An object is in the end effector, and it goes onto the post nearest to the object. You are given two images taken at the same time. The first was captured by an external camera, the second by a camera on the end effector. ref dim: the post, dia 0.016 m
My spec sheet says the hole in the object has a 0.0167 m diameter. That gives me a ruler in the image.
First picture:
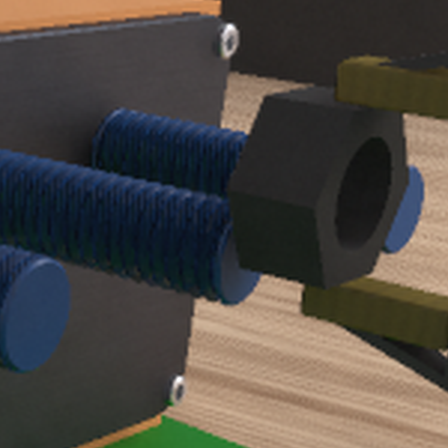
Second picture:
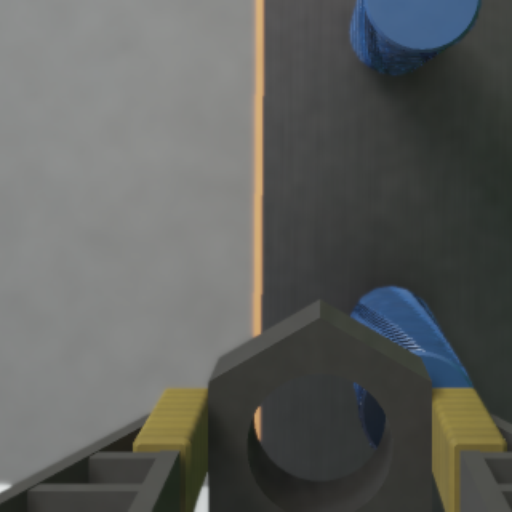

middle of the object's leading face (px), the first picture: (275, 176)
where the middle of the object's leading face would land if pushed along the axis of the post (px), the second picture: (320, 409)

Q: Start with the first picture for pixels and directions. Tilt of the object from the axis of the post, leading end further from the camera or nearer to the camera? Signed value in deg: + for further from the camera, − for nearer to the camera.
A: 0
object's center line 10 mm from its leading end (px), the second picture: (320, 437)

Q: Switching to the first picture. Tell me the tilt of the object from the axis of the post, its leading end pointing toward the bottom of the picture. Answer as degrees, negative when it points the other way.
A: 0
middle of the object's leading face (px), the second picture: (320, 415)
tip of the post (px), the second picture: (419, 411)
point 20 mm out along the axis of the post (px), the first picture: (373, 287)
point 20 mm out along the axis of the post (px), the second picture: (435, 458)

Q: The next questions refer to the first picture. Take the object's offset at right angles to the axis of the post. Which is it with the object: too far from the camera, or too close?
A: Too close to the camera, 2.9 mm.

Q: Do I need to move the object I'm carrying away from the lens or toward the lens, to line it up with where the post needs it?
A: I need to move it away from the lens.
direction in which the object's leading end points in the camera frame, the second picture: [0.00, 0.00, 1.00]
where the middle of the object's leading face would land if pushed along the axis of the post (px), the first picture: (258, 172)
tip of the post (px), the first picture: (245, 256)
